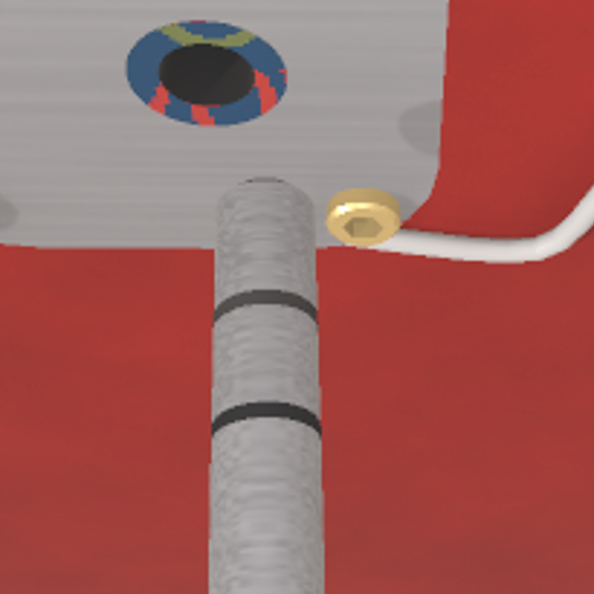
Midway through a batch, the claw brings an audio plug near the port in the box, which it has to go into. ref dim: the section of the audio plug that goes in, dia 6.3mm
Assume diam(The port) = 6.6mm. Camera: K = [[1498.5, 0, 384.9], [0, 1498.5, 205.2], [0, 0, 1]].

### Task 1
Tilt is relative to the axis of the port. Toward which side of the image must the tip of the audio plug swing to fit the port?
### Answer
Right
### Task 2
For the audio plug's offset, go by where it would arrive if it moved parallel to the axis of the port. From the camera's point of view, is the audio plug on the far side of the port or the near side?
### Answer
The far side
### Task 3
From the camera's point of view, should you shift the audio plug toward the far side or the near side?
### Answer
The near side
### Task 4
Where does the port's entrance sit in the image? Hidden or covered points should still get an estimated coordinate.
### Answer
(206, 75)
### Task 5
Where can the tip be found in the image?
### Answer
(265, 198)
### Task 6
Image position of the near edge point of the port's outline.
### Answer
(208, 43)
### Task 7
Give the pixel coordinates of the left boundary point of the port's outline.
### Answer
(158, 71)
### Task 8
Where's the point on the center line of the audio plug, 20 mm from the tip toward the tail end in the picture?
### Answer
(266, 482)
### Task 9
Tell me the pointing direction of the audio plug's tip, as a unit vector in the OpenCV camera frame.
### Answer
[-0.05, -0.81, 0.58]
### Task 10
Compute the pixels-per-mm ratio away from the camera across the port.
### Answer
9.6
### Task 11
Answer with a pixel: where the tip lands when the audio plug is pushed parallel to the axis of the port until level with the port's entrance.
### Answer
(271, 87)
